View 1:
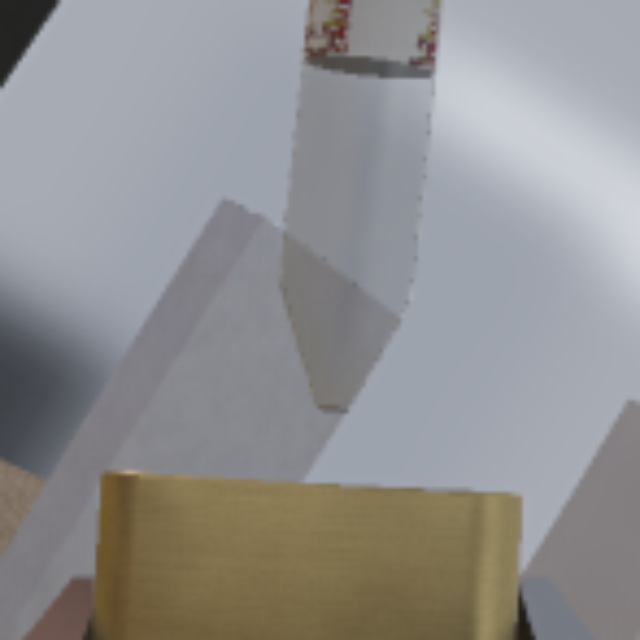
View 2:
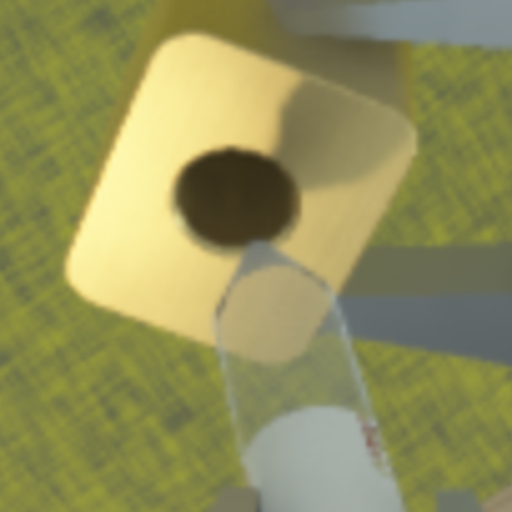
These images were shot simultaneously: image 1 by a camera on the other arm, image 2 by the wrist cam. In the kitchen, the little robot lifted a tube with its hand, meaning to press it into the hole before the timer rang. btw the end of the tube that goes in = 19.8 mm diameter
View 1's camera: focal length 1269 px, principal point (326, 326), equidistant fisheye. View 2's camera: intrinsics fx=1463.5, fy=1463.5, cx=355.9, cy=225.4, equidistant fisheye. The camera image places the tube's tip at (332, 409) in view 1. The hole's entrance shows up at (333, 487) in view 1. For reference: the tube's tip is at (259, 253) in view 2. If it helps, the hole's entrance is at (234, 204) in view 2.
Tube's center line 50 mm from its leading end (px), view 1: (368, 72)
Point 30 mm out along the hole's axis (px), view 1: (344, 291)
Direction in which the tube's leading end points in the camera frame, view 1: [-0.11, 0.99, 0.07]
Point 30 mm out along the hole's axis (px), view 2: (219, 308)
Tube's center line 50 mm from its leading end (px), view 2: (312, 456)
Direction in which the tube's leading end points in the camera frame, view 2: [-0.20, -0.56, 0.81]
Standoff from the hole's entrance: 11.3 mm
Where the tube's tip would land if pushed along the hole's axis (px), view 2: (263, 215)
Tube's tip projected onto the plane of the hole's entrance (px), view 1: (328, 486)

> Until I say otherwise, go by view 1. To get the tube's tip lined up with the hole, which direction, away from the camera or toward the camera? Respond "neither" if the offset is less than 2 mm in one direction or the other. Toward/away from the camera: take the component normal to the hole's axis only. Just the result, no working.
Away

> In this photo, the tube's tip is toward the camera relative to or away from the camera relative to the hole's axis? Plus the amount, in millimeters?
Toward, 5.4 mm

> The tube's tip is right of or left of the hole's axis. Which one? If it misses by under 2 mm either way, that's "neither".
neither

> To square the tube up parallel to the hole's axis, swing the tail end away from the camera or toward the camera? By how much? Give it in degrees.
Away, 12.0°

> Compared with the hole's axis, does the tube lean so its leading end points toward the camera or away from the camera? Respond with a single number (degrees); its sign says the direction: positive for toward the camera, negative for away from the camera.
-12.0

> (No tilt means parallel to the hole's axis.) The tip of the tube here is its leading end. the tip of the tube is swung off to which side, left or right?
left
